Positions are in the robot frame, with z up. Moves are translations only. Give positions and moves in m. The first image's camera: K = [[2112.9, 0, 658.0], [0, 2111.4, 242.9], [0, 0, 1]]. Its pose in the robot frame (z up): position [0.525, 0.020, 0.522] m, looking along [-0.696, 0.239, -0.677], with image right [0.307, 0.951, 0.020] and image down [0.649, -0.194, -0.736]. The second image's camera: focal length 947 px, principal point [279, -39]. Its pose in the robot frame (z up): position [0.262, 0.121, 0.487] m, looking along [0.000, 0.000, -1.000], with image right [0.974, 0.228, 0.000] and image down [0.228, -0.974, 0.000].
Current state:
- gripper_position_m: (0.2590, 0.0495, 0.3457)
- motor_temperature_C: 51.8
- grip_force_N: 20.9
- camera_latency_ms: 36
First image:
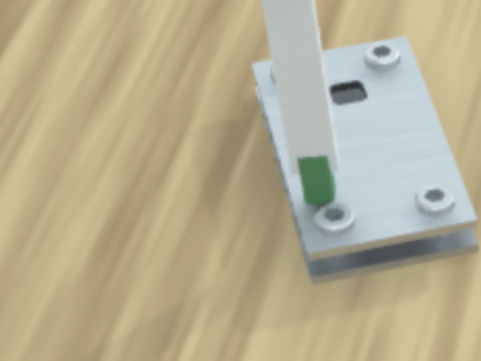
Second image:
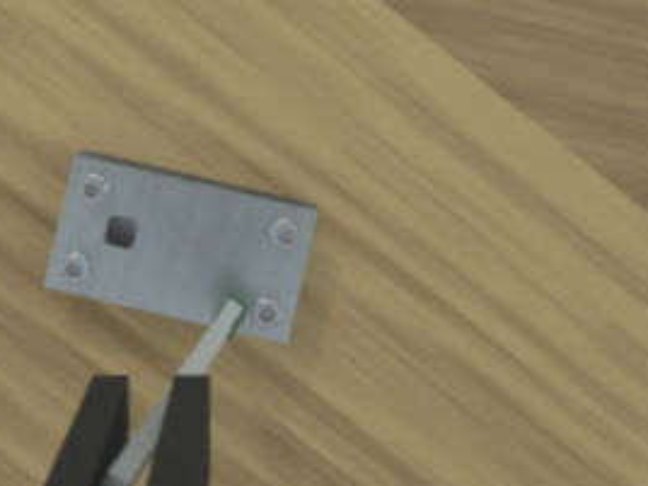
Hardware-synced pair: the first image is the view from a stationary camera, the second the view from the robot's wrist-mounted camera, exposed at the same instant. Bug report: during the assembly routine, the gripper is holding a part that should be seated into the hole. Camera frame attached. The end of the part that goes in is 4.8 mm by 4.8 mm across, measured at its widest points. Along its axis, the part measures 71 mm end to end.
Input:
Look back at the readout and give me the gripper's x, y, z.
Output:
(0.2590, 0.0495, 0.3457)

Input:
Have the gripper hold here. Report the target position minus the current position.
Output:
(0.0000, 0.0000, 0.0000)

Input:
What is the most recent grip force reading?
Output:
20.9 N

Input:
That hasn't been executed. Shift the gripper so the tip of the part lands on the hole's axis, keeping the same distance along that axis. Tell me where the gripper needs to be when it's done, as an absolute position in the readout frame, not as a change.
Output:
(0.2335, 0.0592, 0.3457)
